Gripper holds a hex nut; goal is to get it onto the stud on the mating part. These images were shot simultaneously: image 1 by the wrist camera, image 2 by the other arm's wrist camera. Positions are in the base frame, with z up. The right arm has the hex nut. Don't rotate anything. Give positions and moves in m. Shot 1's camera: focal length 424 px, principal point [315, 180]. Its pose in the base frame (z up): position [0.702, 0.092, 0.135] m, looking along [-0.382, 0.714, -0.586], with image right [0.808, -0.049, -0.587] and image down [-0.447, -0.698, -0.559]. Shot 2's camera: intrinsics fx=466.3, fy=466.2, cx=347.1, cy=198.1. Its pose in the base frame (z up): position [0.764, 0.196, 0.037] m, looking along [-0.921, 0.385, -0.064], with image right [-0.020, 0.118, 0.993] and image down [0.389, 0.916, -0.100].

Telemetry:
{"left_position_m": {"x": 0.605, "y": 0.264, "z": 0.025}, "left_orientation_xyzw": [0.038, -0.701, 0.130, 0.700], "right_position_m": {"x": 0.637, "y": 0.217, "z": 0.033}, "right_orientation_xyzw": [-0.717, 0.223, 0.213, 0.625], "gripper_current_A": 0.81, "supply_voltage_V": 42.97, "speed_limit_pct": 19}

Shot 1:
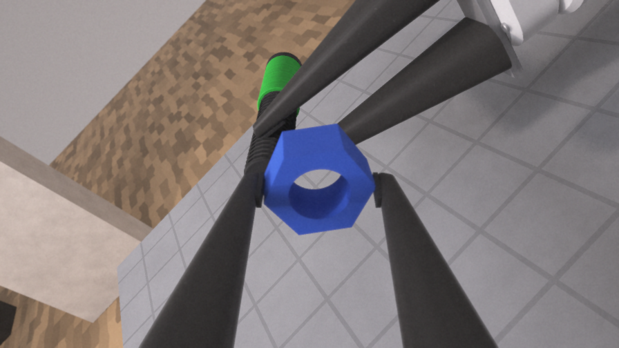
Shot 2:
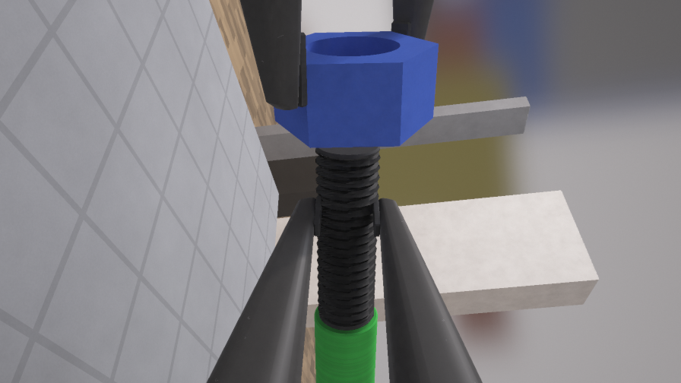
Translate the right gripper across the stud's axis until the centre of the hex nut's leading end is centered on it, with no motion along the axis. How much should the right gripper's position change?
{"x": -0.031, "y": -0.001, "z": -0.002}
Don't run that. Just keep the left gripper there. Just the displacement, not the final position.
{"x": 0.000, "y": 0.000, "z": 0.000}
